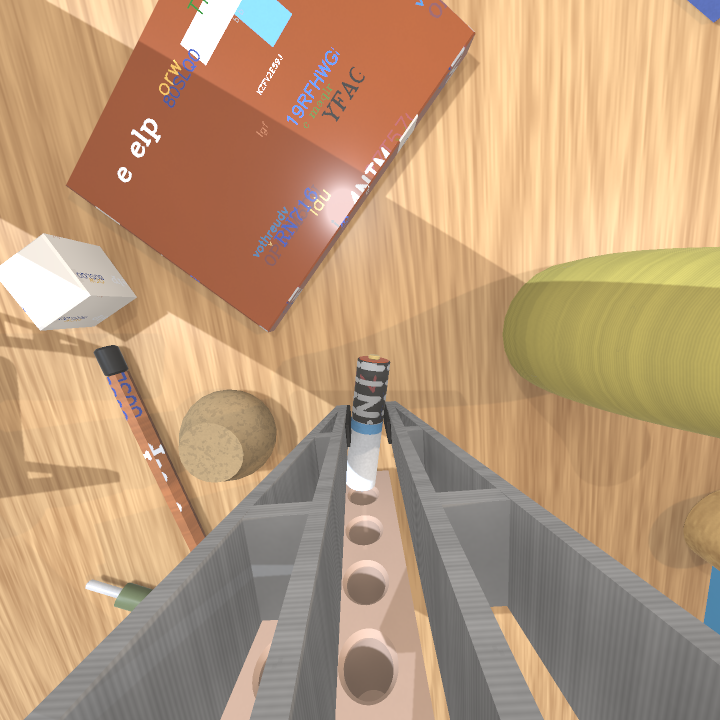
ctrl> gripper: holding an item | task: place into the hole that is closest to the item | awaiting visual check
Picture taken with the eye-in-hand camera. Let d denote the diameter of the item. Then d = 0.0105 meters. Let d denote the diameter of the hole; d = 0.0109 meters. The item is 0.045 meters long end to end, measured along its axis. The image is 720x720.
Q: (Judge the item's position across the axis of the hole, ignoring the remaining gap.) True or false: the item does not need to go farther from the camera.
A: True
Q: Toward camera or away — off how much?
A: 3 mm away from the camera.
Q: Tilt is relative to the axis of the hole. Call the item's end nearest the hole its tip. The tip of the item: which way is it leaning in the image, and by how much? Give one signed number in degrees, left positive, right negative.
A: 10.5°
